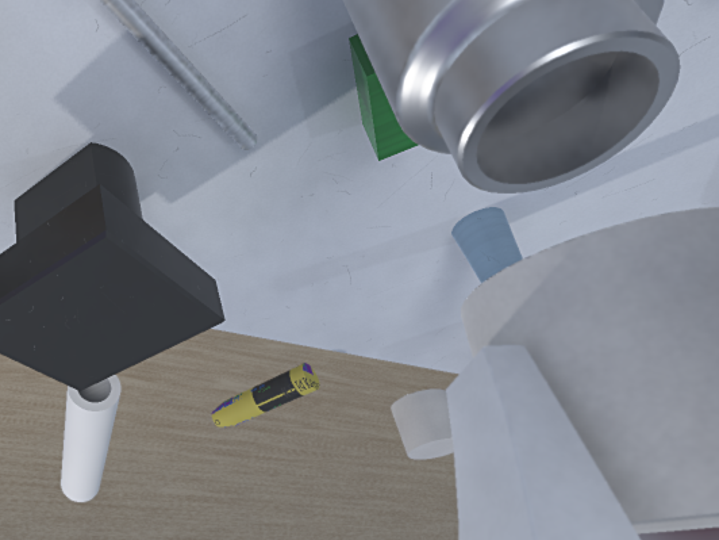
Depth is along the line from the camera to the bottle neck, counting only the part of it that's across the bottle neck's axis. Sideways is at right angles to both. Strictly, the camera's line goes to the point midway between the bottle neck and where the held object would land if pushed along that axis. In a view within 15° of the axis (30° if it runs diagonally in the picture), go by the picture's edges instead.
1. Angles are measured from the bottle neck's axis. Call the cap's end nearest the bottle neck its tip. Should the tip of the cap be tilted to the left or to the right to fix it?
The tip should be tilted to the left.
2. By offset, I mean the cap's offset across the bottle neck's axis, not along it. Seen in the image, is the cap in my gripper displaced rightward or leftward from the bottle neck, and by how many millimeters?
Leftward, 4.8 mm
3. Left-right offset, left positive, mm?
4.8 mm
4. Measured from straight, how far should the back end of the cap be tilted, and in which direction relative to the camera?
11°, toward the camera
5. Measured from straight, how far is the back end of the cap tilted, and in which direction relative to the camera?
11°, away from the camera
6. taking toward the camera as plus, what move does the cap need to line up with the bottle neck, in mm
+3.7 mm
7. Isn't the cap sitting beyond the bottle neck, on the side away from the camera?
Yes
